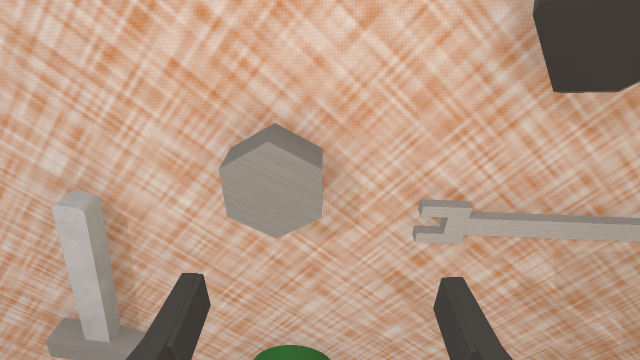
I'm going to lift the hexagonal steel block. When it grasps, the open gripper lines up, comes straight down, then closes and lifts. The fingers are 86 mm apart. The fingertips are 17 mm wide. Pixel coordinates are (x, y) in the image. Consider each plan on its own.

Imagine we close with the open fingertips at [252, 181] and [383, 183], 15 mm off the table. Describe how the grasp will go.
A finger hits the hexagonal steel block on the way in.

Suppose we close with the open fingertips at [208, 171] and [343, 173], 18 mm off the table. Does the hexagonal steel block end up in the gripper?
Yes.

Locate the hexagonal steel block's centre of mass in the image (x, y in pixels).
[275, 182]

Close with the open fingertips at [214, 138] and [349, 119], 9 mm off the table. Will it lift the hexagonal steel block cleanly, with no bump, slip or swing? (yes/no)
no

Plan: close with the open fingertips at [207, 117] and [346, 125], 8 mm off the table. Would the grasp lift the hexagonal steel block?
No

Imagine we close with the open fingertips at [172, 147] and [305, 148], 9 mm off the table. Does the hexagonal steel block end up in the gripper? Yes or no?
No

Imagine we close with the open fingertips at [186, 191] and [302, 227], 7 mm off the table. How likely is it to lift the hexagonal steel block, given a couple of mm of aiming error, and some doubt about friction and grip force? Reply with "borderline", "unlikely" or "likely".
unlikely

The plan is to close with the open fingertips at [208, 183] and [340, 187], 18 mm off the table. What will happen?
It's held firmly, and lifts cleanly.

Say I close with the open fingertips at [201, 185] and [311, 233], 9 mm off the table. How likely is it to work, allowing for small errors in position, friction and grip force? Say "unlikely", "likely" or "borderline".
unlikely
